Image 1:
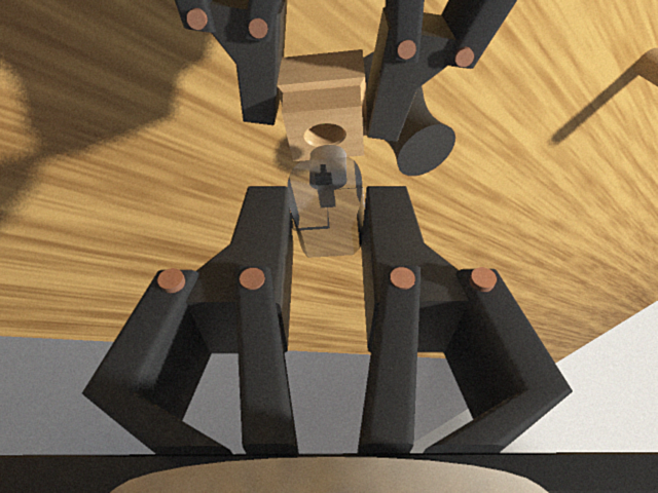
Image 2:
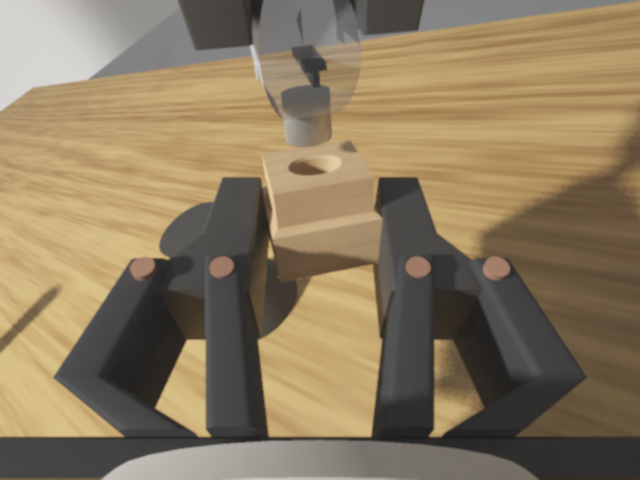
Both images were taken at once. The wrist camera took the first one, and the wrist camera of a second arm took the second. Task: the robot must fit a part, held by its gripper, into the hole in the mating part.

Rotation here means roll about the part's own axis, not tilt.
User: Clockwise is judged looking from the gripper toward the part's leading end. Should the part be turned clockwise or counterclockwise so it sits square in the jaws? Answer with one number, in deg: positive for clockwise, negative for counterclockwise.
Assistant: 6

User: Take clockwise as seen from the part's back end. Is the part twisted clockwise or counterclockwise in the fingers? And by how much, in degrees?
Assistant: Counterclockwise, 6 deg

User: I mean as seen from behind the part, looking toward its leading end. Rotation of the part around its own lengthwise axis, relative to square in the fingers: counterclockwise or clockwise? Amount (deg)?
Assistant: Counterclockwise, 6 deg

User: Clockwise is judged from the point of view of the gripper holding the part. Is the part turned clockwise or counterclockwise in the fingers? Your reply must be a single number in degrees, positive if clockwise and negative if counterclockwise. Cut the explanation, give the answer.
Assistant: -6
